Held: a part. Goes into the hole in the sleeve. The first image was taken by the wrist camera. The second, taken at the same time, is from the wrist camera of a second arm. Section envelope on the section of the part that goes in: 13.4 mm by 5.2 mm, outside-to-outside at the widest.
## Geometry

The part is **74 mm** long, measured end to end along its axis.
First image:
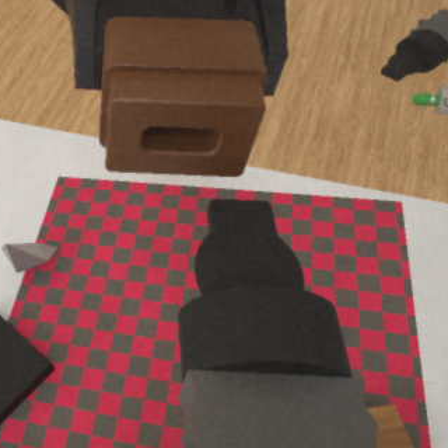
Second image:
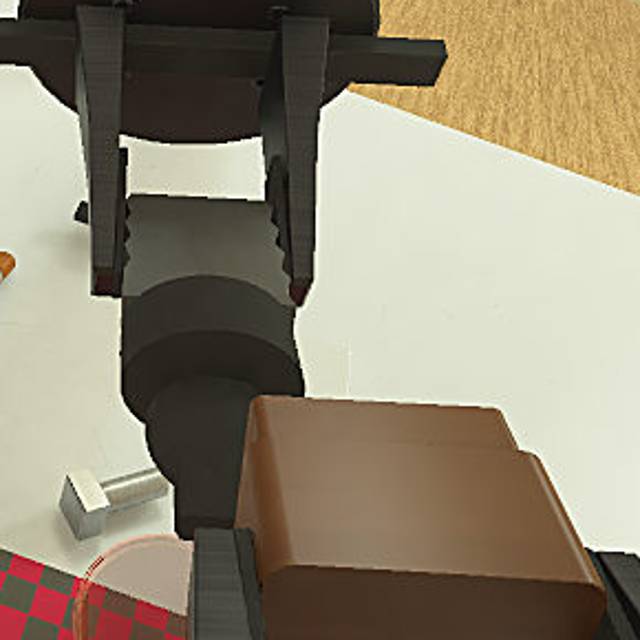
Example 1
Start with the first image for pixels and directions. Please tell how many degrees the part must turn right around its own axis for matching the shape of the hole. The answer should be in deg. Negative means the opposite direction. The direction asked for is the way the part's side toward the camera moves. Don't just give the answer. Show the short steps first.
Across its tip, its midline runs from (208, 205) to (268, 207)
Matched to the hole, that would run from (208, 205) to (268, 208)
So it's rolled about 1° left
So: 1

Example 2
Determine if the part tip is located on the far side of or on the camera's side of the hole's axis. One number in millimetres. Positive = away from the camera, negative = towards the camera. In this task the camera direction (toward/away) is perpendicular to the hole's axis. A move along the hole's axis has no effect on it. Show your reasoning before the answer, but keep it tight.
The first image: tip at (238, 206), hole at (180, 141)
The second image: tip at (226, 530), hole at (363, 464)
Let g be the gap along the axis, d the offset away from the first image's camera, and s the offset to the right in the first image
s ≈ 10.0 mm
In the first image it looks 15.3 mm out along the axis: 0.72 g + 0.69 d - 0.04 s = 15.3
In the second image it looks -4.8 mm out along the axis: 0.74 g - 0.55 d + 0.38 s = -4.8
Solving: g = 3.0 mm, d = 19.6 mm
So: 19.6

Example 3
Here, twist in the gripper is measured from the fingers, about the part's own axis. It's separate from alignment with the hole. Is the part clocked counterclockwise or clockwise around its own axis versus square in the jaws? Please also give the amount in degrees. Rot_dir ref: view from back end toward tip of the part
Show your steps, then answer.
Across its tip, its midline runs from (208, 205) to (268, 207)
Square in the fingers, that would run from (208, 205) to (268, 207)
So it's rolled about 0°
So: 0°

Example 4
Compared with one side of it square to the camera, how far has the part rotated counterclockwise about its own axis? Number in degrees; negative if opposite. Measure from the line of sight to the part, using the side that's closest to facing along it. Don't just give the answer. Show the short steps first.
Across its tip, its midline runs from (208, 205) to (268, 207)
Square to the camera, that would run from (208, 211) to (269, 202)
So it's rolled about 17° clockwise
So: -17

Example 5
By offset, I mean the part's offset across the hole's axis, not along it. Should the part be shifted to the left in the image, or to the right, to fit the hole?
It should be shifted to the left.

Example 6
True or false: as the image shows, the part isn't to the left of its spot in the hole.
True

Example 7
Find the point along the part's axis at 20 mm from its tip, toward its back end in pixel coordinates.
(250, 287)

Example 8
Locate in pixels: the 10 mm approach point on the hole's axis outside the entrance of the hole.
(183, 180)

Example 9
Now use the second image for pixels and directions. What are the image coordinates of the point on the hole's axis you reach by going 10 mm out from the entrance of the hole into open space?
(346, 404)

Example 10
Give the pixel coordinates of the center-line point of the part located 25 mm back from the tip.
(212, 395)

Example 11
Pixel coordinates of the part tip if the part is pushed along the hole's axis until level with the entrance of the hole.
(228, 549)

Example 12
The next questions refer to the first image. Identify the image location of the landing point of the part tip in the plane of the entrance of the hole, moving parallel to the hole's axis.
(236, 196)
